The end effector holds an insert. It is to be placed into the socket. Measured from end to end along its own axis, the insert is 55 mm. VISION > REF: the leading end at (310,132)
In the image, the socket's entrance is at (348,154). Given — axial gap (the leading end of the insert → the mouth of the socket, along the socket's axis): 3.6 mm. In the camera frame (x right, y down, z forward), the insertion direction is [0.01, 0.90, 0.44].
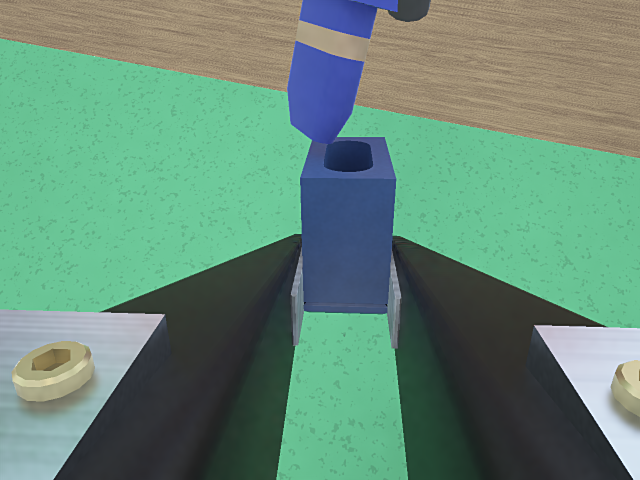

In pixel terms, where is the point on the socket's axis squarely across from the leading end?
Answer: (348,135)

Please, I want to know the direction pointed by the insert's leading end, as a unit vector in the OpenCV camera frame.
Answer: [-0.21, 0.87, 0.44]

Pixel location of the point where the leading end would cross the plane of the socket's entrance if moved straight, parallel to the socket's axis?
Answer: (311,151)

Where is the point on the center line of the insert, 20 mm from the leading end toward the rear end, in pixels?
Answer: (335,16)

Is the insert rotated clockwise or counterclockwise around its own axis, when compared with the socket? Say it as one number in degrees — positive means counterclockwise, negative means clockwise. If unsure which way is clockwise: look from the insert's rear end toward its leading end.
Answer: 30

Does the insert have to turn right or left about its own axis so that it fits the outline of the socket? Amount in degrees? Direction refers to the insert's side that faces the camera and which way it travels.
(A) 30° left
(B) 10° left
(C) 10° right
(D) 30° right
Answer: A

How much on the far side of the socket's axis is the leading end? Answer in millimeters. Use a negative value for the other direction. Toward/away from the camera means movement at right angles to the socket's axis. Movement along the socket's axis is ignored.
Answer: 2

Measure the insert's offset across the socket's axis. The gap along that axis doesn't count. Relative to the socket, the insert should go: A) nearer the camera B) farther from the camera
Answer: A

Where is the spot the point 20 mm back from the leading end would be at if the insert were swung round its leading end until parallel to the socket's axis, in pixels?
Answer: (308,13)
